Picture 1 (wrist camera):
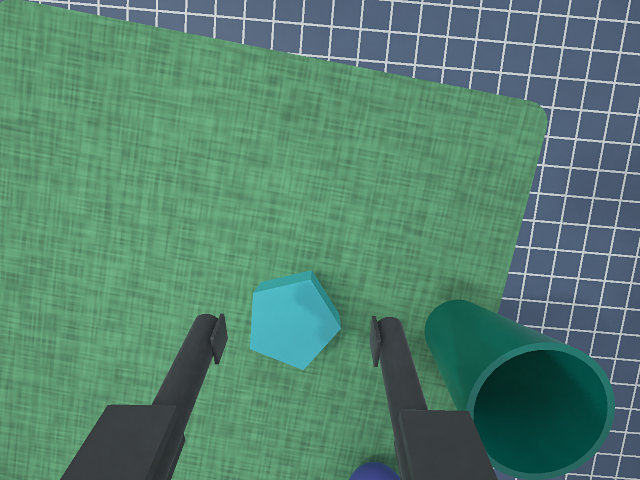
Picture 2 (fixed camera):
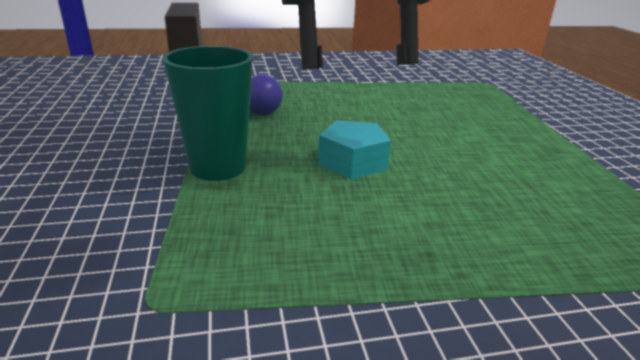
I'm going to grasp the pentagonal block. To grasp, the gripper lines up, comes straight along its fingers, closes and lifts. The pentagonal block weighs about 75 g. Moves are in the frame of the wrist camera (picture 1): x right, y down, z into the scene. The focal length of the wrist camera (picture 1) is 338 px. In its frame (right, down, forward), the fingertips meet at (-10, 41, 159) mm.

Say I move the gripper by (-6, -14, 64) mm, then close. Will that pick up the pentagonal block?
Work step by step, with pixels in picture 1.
Open fingertips: (244, 279) and (346, 281)
Their height above the table: 35 mm
Way in: clear.
Between the pads: nothing. They close 2 mm short of it.
Answer: No.
